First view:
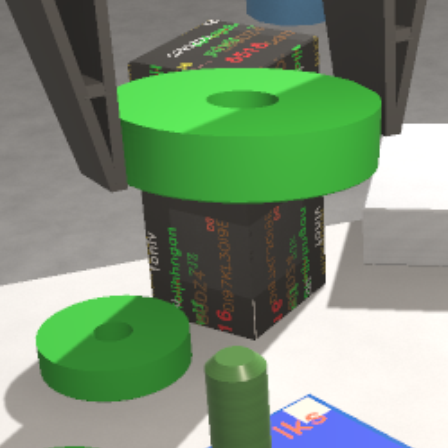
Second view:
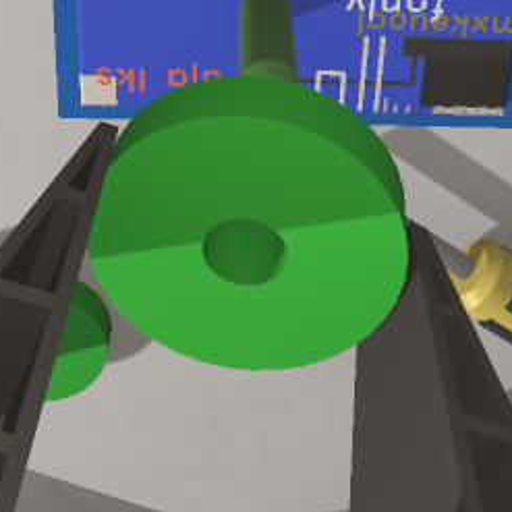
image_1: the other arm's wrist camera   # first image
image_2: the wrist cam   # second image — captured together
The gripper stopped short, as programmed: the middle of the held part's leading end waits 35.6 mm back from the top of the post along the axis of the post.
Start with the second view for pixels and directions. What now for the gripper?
Swing the held part's rear end 7° to the right and 2° toward the viewer, pivoting on its leading end. Move the held part 0.31 cm to the right and 0.18 cm away from the viewer. Then slide it straight on.
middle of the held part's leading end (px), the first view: (242, 162)
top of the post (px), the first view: (234, 356)
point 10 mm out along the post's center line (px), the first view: (231, 305)
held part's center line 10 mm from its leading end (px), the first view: (242, 100)
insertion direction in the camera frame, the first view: [0.06, 0.82, 0.57]
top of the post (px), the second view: (269, 91)
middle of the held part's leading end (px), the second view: (253, 204)
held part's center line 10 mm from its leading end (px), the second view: (244, 251)
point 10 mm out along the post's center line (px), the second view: (270, 120)
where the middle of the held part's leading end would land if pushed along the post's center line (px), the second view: (251, 83)
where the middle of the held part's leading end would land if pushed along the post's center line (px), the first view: (254, 352)
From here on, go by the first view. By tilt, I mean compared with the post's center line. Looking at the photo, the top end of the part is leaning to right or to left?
right
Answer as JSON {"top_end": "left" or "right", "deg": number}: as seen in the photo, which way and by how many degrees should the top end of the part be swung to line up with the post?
{"top_end": "left", "deg": 4}
